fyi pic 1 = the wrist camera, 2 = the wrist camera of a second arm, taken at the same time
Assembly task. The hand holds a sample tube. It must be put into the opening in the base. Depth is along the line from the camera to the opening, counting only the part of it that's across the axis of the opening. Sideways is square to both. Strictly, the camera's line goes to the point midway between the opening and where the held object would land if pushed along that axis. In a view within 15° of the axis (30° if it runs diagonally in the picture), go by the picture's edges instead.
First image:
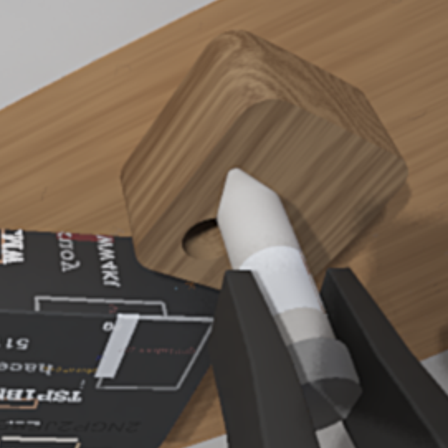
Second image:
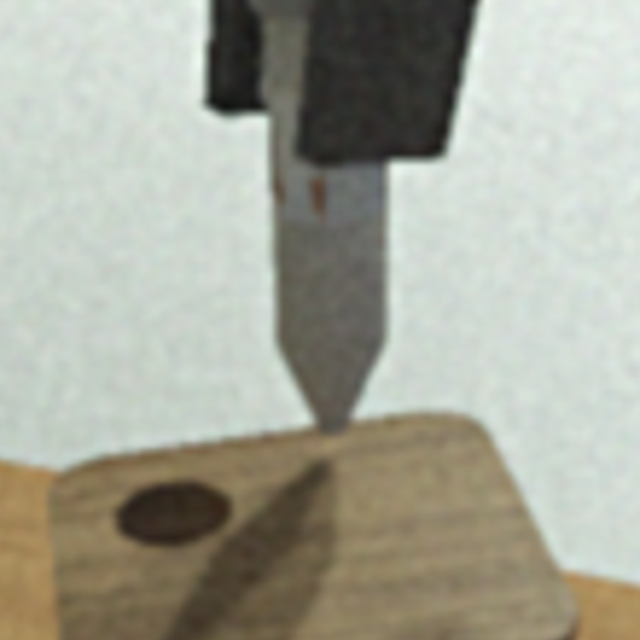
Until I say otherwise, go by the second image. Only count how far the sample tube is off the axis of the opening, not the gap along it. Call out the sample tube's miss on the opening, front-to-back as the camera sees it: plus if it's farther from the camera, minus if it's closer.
+11.2 mm

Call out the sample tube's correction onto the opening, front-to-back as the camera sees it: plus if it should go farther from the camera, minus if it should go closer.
-11.2 mm

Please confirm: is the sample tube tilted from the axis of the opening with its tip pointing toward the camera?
yes

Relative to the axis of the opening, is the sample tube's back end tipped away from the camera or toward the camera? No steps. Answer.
away
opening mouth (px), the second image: (173, 513)
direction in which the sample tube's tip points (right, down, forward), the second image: [0.04, 0.83, 0.56]
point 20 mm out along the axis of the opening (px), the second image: (154, 366)
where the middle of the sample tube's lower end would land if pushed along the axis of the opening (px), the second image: (333, 450)
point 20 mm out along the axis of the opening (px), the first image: (229, 304)
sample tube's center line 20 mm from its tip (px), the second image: (330, 280)
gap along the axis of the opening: 2.7 mm

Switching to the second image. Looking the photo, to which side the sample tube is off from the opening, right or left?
Right

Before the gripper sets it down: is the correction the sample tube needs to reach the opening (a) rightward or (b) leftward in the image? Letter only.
b
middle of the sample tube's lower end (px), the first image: (235, 175)
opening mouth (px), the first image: (211, 239)
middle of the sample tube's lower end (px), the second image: (332, 431)
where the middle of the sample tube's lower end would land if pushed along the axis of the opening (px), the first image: (232, 166)

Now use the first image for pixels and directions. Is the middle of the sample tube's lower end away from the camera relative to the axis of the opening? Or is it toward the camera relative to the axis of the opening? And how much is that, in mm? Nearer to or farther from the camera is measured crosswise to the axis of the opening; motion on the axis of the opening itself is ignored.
21.1 mm toward

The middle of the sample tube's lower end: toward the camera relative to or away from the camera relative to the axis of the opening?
toward
